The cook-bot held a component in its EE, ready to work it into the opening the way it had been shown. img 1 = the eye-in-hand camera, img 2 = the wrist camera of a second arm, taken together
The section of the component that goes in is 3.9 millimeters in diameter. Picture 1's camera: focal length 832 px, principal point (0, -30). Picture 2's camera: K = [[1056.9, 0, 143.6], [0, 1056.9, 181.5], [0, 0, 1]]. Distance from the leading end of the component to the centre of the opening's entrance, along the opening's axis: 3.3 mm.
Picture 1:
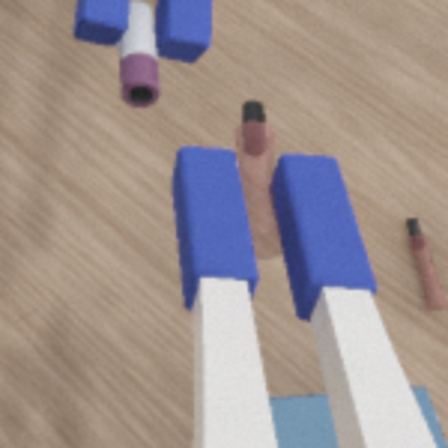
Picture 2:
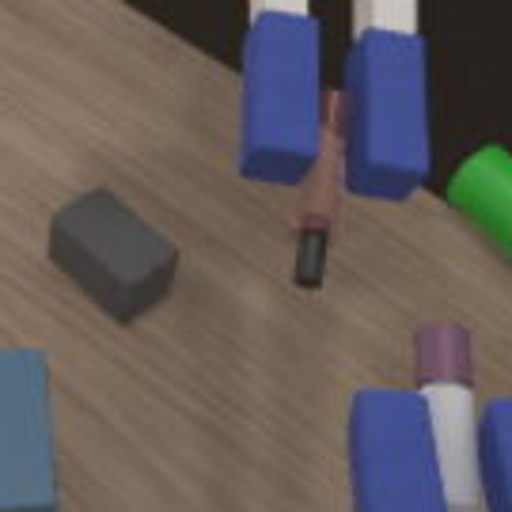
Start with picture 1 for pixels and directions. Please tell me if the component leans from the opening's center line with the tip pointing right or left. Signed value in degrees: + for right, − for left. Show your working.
Tip at (253, 107)
20 mm back along its center line: (257, 197)
If it were straight, that would be at (273, 199)
The difference has a component of 16.5 px left
At about 6.62 px/mm, that's 16.5 / 6.62 = 2.5 mm
Its rear end leans asin(2.5 / 20) = 7° that way, so its tip points right
Answer: 7
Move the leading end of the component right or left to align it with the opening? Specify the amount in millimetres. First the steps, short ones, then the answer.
Tip at (253, 107), opening at (140, 95)
Gap along the axis ≈ 3.3 mm
Pushed straight in, it lands at (250, 94)
Its miss has a component of 108.4 px right
Scale that way ≈ 5.66 px/mm
Offset = 108.4 / 5.66 = 19.2 mm
Answer: Left, 19.2 mm
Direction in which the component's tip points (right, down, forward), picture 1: [0.21, -0.58, 0.79]
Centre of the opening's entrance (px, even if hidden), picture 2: (441, 331)
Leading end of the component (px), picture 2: (307, 283)
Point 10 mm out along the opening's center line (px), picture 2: (437, 263)
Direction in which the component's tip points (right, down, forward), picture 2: [-0.20, 0.85, -0.48]
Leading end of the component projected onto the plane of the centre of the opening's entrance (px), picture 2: (307, 307)
